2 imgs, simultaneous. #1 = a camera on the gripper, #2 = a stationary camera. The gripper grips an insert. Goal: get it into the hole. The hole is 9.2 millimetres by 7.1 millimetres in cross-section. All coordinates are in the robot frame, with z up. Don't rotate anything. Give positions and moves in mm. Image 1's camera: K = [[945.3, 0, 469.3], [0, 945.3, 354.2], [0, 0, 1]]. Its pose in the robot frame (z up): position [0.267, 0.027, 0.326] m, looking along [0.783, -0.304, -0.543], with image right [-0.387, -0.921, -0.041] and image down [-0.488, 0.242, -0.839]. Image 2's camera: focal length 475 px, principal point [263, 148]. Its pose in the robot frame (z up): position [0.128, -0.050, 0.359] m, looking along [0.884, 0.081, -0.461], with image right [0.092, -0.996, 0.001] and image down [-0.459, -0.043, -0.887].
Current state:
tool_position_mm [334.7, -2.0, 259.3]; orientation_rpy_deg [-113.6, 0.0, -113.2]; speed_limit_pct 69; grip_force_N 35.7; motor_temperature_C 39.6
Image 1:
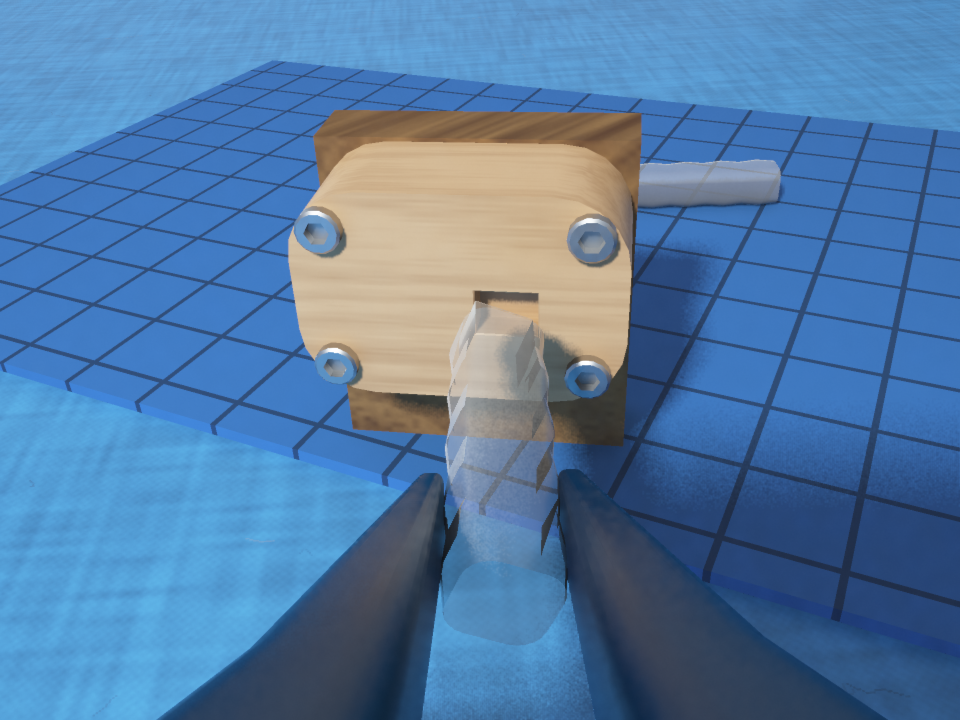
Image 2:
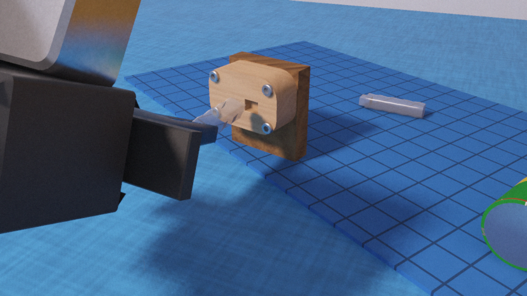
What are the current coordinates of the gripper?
[334.7, -2.0, 259.3]

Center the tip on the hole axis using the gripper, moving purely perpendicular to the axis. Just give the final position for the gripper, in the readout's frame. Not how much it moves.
[334.7, -2.0, 254.8]
